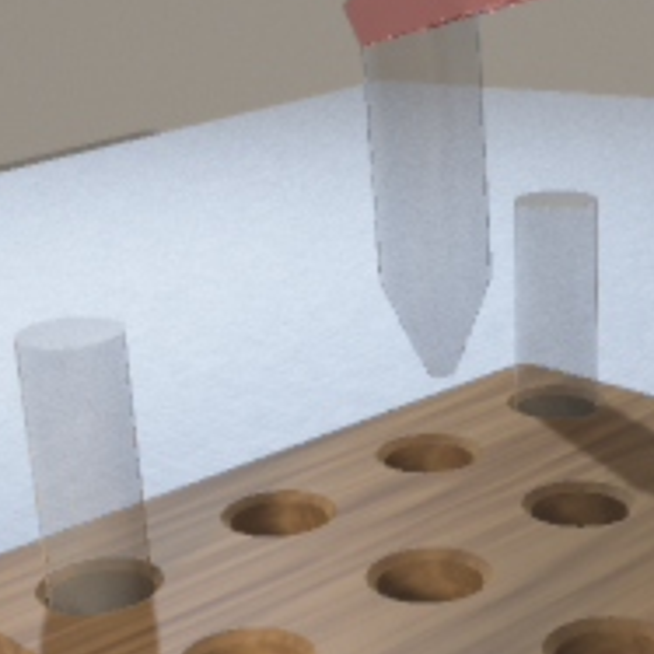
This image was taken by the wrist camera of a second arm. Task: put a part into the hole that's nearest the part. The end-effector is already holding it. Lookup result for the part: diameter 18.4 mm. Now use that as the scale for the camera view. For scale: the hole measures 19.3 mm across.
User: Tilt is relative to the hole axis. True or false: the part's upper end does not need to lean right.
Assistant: false
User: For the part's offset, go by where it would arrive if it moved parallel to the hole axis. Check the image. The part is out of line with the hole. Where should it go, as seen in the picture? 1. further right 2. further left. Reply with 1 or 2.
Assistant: 2
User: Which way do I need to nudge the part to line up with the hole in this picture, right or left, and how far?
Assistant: Left, 3 mm
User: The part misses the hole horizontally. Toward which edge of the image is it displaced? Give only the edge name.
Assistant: right
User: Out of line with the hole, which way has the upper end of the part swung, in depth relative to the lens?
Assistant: Toward the lens
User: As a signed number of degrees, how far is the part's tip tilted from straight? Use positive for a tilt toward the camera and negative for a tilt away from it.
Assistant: -3°
